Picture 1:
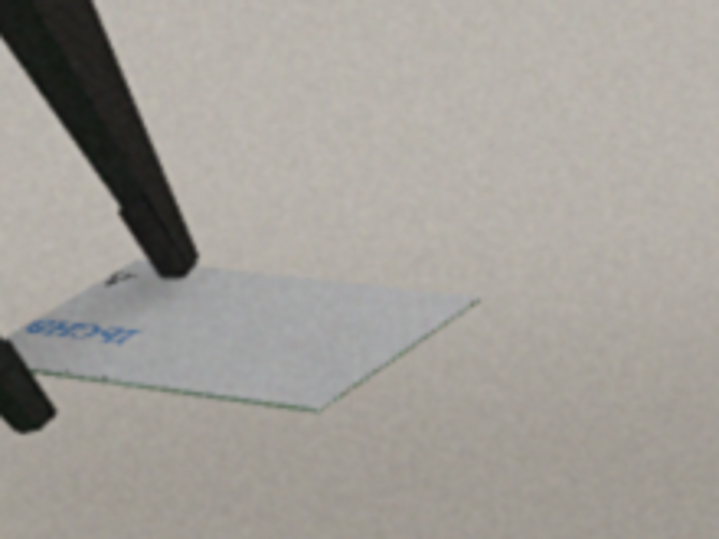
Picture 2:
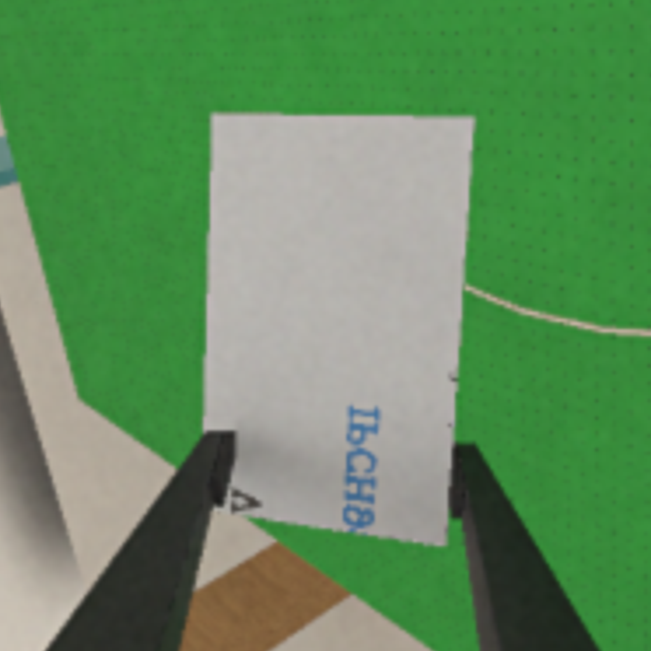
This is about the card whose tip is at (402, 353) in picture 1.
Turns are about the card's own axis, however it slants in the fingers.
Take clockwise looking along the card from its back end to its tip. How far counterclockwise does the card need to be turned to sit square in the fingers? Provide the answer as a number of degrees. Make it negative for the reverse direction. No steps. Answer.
-14

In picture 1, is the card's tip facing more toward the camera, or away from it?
Toward

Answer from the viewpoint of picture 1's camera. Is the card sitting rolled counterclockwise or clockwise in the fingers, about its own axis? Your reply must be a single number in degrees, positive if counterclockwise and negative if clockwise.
-14
